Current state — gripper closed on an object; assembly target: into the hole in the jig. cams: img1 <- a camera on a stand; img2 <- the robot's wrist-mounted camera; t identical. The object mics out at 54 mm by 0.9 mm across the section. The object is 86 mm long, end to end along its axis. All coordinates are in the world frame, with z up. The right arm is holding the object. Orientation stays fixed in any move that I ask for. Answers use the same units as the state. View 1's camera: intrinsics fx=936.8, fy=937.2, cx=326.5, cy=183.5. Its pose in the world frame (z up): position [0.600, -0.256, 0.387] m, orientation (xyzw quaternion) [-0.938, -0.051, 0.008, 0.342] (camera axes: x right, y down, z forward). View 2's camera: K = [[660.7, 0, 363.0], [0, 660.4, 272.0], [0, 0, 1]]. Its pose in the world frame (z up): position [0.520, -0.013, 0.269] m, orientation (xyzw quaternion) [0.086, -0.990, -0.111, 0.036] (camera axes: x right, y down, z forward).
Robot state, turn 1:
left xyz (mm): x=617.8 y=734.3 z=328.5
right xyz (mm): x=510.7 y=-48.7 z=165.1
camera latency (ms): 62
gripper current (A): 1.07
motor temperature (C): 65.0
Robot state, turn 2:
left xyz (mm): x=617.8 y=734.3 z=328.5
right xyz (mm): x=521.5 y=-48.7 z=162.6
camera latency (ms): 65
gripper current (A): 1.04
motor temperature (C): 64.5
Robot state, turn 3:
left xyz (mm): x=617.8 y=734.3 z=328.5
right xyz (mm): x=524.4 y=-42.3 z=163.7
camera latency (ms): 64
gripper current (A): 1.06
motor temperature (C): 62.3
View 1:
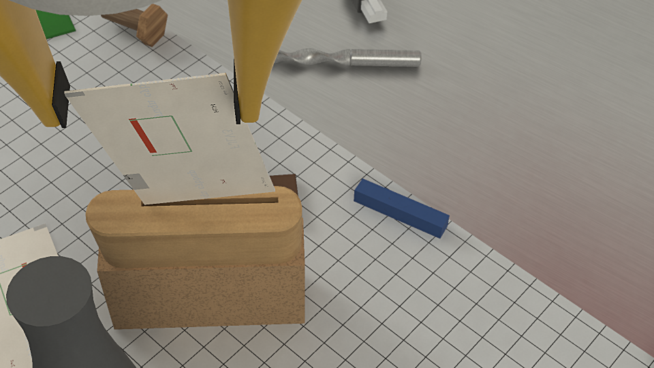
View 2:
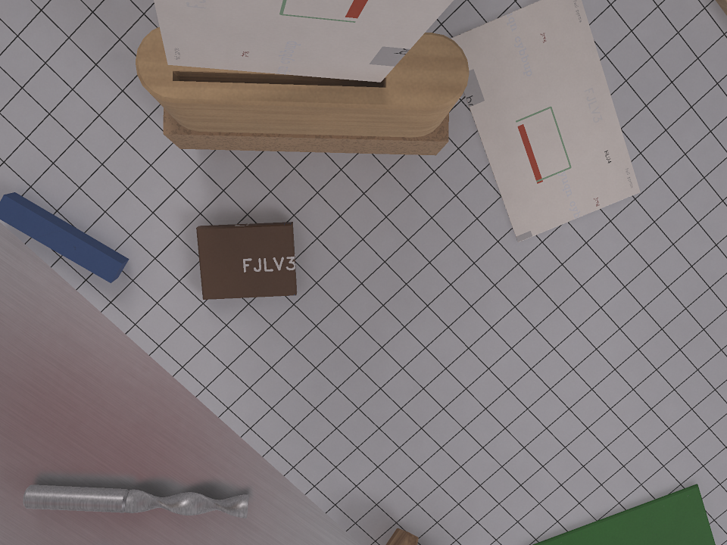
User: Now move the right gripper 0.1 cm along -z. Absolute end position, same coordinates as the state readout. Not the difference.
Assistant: x=524.4 y=-42.3 z=162.7
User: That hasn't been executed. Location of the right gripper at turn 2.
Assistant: x=521.5 y=-48.7 z=162.6
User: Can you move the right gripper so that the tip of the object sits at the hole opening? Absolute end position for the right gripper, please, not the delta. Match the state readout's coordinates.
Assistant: x=524.0 y=-40.9 z=159.3
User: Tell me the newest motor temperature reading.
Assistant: 62.3 C
